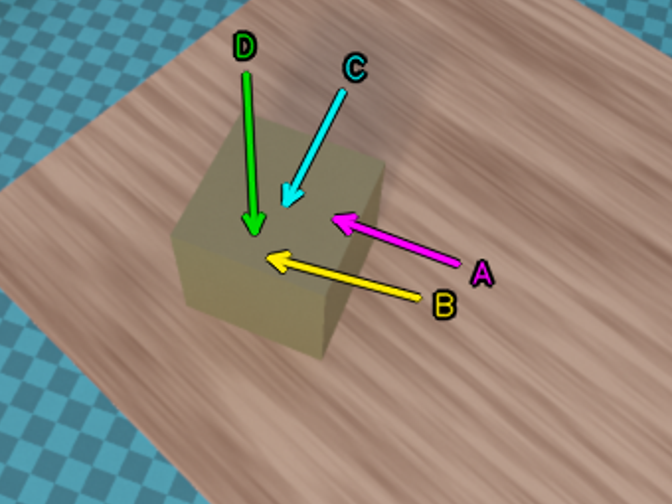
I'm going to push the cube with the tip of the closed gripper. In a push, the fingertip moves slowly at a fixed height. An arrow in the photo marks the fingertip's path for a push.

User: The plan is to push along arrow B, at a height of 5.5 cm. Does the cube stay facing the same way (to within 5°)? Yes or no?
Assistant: No
